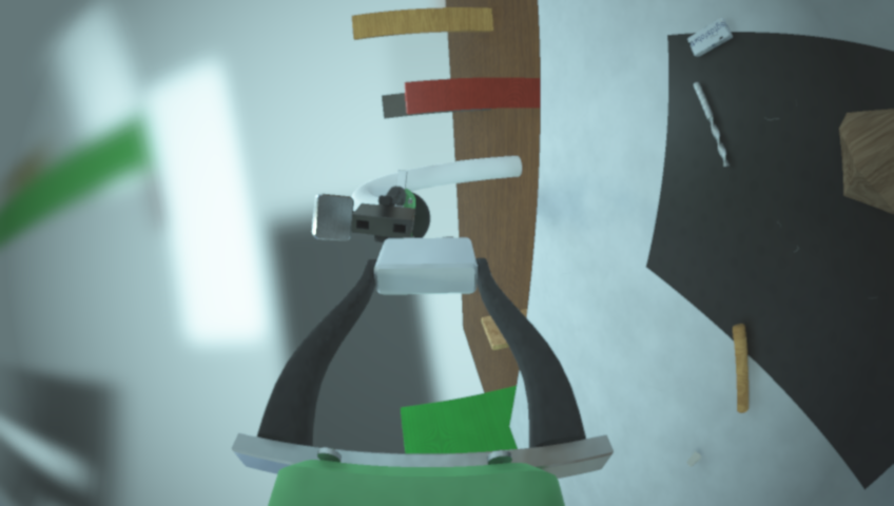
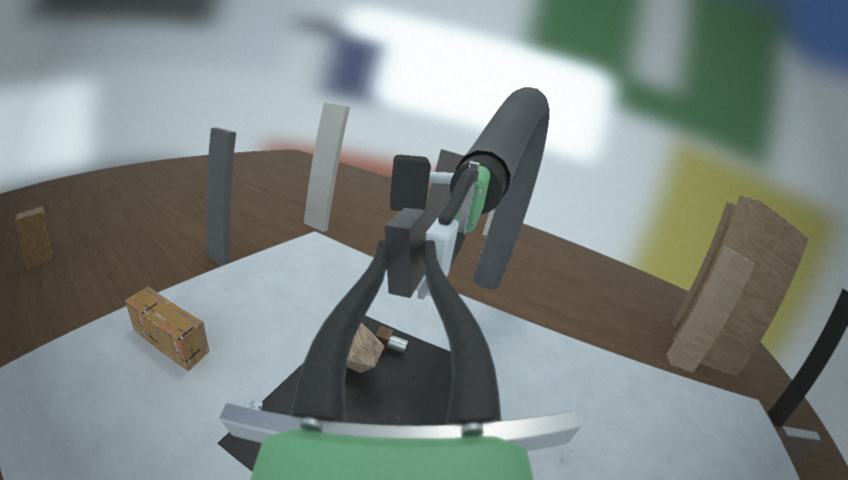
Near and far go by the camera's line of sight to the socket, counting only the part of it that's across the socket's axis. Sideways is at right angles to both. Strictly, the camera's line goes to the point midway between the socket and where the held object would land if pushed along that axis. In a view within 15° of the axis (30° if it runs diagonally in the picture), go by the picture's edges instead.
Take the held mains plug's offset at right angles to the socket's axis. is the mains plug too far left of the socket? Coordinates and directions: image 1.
no
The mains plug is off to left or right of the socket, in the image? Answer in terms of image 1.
Right
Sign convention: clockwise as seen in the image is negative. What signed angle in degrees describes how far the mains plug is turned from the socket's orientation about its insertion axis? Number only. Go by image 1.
8
